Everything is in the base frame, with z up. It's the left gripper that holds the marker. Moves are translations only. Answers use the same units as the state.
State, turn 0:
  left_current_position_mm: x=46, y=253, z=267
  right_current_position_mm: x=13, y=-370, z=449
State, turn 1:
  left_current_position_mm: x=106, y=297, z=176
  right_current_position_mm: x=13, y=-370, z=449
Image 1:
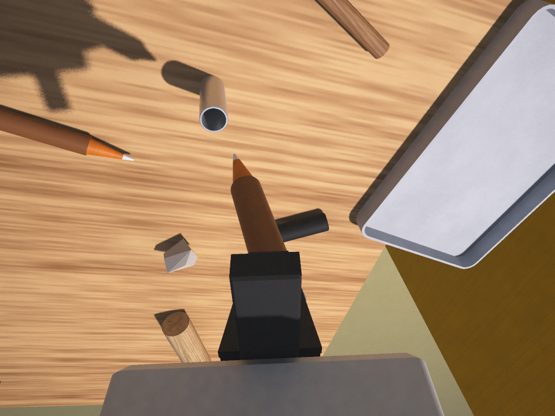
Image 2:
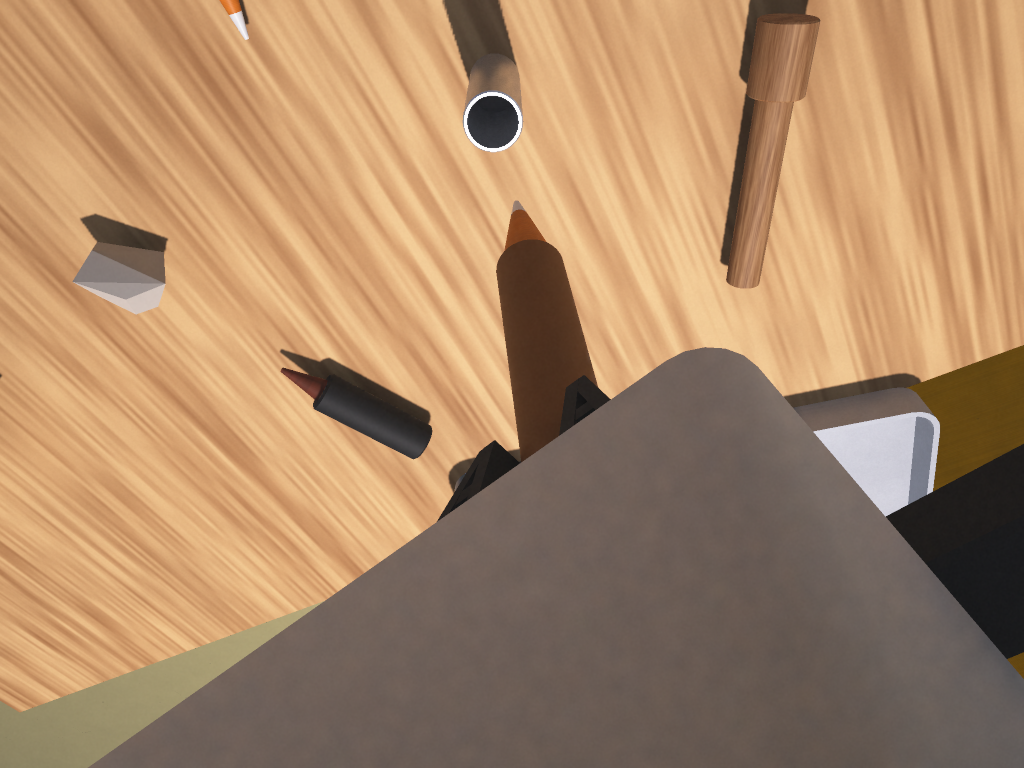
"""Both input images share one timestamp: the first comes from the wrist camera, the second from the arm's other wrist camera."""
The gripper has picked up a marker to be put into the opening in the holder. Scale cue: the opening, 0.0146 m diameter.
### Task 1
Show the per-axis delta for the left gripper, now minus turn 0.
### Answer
x=60, y=44, z=-91
